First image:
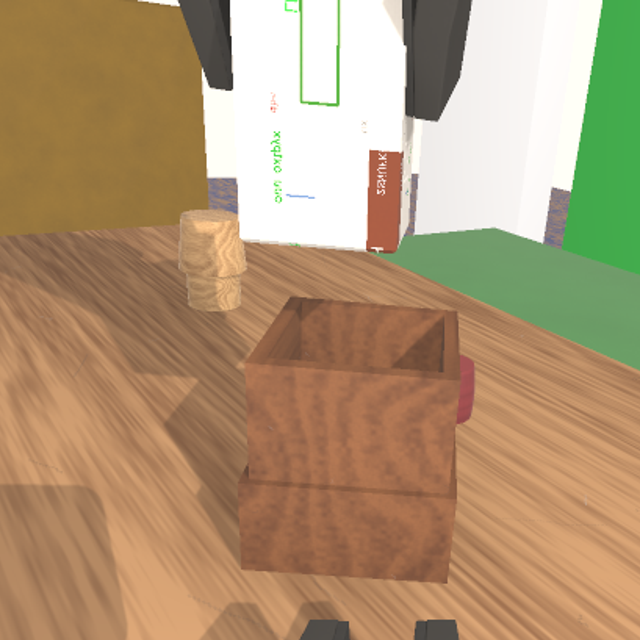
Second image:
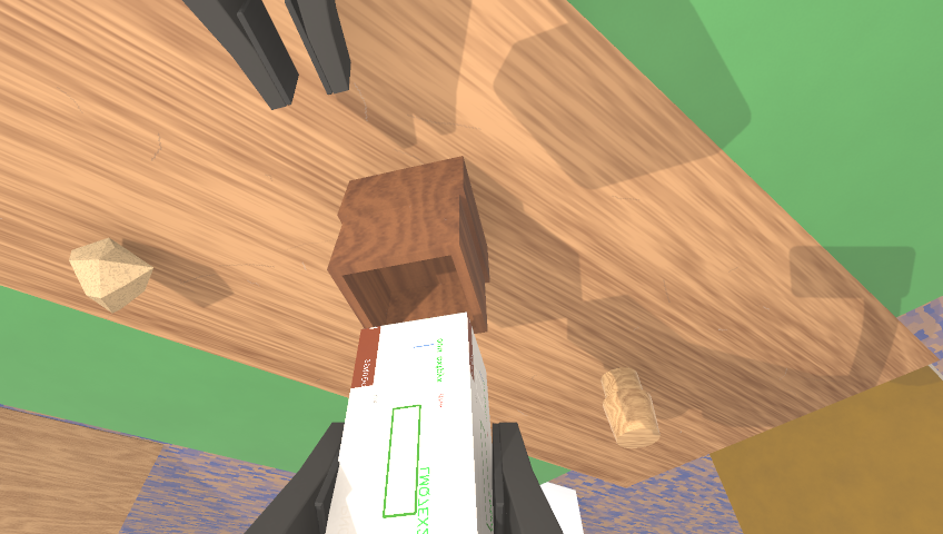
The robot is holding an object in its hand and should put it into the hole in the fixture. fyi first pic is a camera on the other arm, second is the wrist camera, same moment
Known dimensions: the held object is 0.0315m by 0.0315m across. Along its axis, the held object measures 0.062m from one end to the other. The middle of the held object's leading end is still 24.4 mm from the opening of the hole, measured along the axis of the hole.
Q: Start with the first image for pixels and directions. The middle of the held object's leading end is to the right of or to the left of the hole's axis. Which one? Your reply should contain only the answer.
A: Left
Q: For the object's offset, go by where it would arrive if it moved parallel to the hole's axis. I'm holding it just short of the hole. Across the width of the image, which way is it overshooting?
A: To the left.
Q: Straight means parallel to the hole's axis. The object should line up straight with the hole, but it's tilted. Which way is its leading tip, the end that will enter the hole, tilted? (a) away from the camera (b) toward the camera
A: b
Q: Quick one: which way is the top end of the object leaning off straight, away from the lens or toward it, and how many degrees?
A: Away from the lens, 2.2°
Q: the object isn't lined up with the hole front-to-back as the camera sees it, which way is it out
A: forward, toward the camera
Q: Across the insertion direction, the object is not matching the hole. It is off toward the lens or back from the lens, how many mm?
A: Toward the lens, 3 mm.
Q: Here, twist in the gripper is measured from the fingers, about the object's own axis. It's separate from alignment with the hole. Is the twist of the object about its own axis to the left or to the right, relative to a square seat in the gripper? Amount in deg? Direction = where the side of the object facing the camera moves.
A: 10.2° right
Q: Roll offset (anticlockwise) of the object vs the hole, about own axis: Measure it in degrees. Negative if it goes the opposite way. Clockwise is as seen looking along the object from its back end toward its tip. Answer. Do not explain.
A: -1.7
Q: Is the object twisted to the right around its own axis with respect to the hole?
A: No
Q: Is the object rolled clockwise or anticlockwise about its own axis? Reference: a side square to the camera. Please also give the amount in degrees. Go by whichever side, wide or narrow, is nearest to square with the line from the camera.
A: 10.3° clockwise
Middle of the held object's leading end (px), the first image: (332, 234)
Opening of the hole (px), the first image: (365, 333)
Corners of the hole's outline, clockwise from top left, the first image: (301, 301), (444, 314), (443, 372), (266, 357)
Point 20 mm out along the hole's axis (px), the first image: (369, 253)
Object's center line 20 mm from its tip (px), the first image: (333, 139)
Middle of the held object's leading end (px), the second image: (427, 349)
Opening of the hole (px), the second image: (413, 303)
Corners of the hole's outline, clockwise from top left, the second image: (341, 275), (451, 255), (476, 327), (382, 342)
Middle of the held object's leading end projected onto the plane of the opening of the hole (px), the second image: (431, 292)
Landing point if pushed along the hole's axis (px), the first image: (330, 336)
